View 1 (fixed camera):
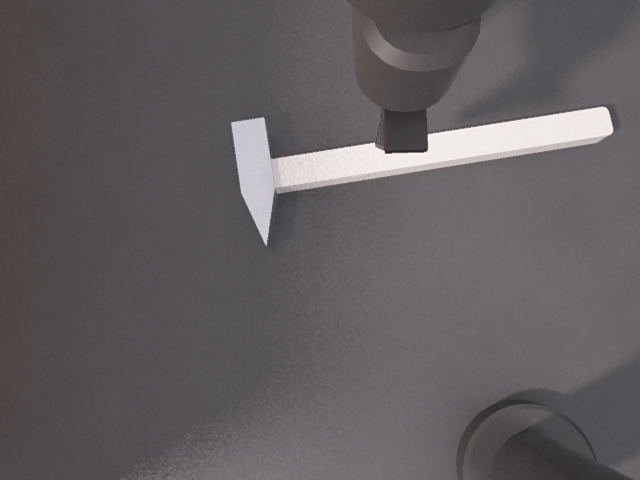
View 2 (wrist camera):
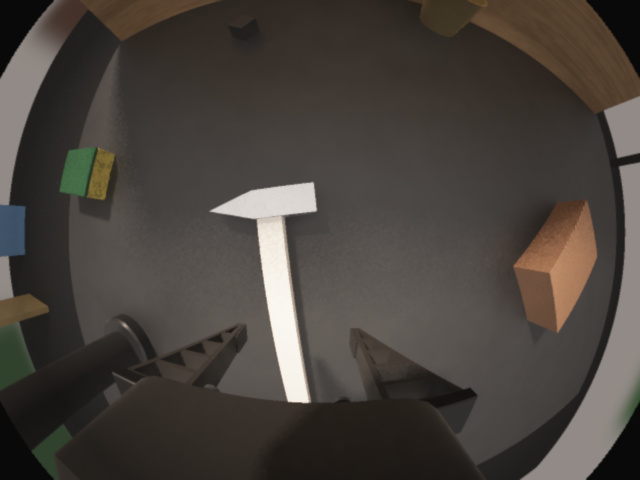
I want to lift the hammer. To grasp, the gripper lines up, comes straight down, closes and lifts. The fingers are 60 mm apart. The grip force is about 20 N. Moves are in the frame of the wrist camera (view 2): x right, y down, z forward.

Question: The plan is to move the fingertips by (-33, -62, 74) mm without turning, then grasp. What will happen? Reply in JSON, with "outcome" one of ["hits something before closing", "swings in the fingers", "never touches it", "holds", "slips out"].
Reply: {"outcome": "holds"}

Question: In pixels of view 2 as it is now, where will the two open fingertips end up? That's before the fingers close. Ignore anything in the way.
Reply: (236, 231) and (301, 232)
